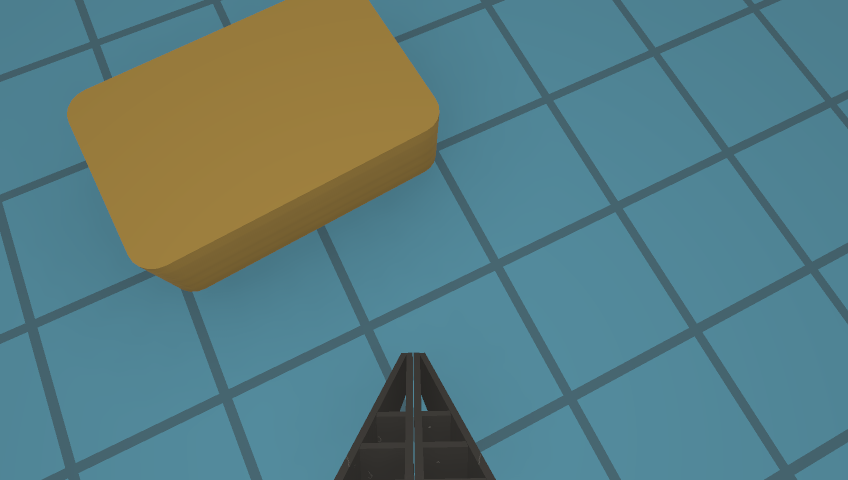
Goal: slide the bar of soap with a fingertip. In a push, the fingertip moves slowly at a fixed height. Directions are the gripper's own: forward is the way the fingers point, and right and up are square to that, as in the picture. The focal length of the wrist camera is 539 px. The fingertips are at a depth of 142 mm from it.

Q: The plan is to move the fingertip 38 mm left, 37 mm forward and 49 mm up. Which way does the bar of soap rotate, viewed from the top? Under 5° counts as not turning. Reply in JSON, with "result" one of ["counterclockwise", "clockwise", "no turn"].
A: {"result": "no turn"}

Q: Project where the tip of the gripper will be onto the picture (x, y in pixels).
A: [284, 159]
